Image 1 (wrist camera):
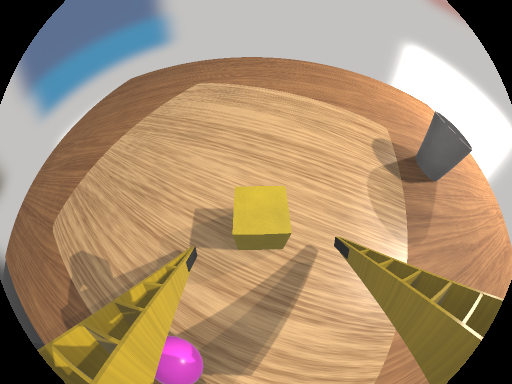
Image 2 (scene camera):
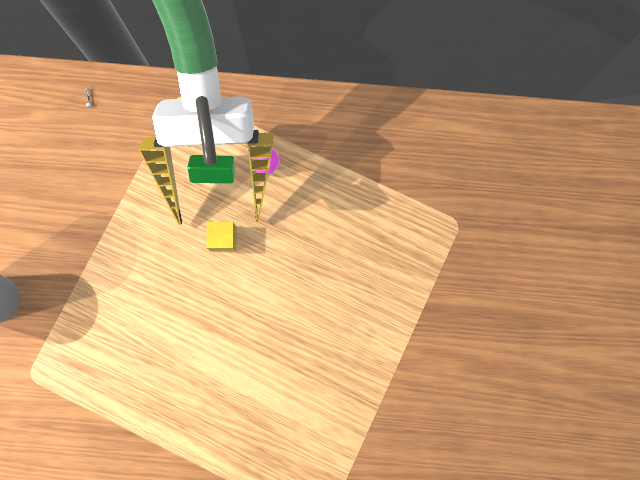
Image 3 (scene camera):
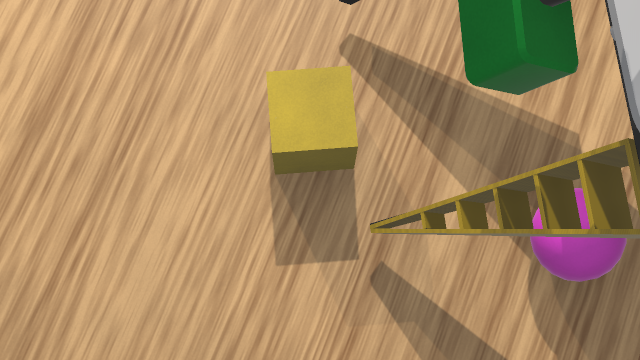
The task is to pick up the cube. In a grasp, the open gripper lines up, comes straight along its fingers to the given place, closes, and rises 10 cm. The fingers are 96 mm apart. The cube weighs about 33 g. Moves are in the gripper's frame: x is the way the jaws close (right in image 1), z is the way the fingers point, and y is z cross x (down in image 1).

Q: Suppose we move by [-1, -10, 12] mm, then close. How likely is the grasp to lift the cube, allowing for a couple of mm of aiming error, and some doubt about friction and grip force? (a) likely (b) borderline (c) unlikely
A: a

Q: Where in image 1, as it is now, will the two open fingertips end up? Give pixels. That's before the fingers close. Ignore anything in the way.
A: [197, 230] and [327, 222]

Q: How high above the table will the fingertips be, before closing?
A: 12 mm

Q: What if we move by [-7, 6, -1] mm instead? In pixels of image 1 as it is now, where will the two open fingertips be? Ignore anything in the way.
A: [188, 259] and [326, 250]

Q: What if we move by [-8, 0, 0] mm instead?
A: [185, 251] and [324, 243]
